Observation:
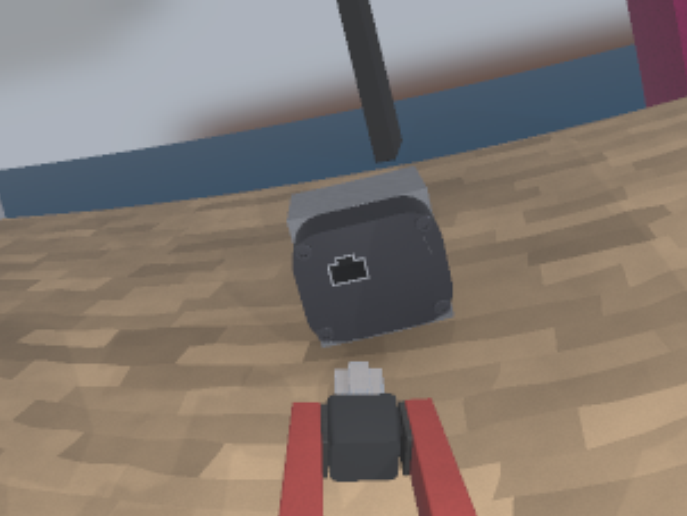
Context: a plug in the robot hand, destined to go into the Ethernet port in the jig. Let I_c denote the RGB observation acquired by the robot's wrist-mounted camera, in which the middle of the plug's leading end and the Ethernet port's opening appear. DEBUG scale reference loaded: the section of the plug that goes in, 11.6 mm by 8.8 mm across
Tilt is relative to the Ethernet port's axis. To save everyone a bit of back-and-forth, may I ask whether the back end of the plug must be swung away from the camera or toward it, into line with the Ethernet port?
Toward
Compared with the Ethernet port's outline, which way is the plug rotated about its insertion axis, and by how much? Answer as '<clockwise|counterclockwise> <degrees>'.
clockwise 14
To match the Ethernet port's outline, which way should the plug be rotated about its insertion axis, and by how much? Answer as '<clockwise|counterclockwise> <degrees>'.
counterclockwise 14
